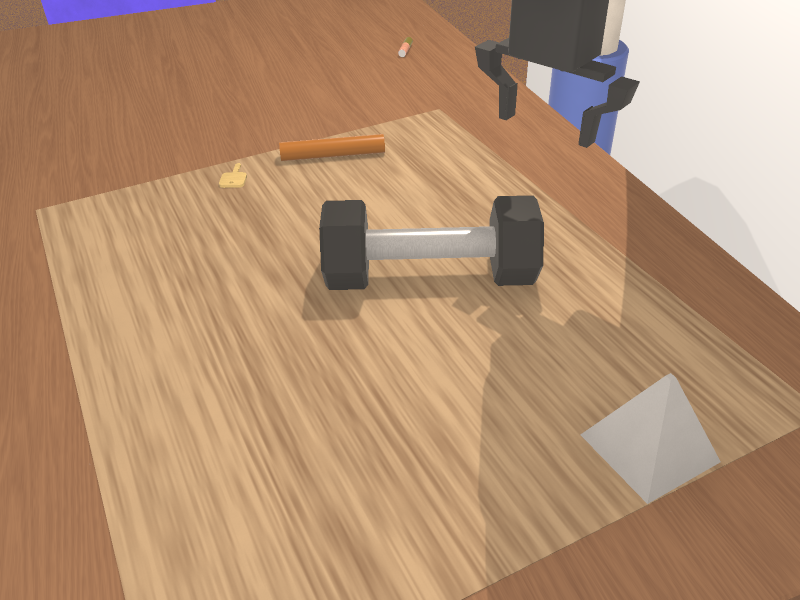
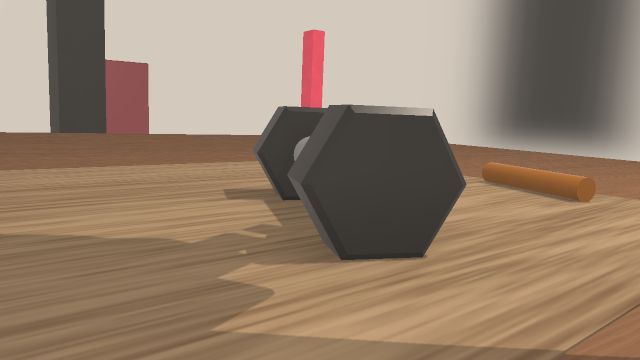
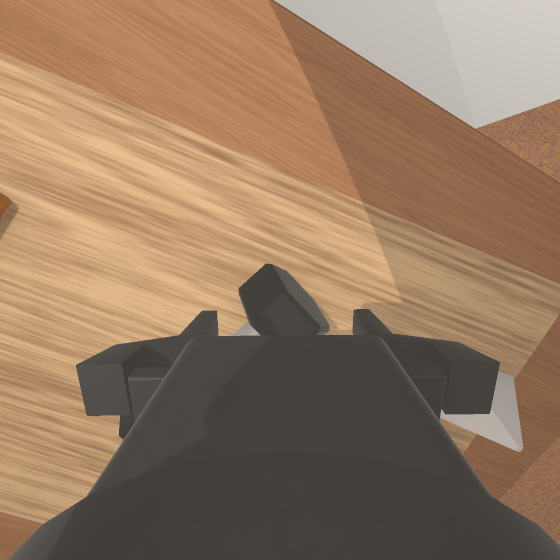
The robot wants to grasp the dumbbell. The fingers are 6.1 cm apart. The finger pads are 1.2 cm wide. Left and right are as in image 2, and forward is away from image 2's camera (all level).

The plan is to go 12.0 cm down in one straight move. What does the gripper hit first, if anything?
The dumbbell
